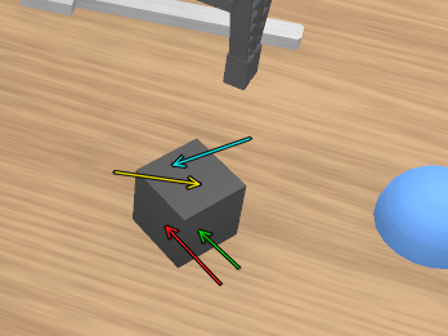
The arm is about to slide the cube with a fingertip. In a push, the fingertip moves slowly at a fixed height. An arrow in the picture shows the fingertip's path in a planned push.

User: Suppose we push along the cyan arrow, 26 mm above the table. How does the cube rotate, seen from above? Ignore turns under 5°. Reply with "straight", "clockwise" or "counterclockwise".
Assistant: counterclockwise
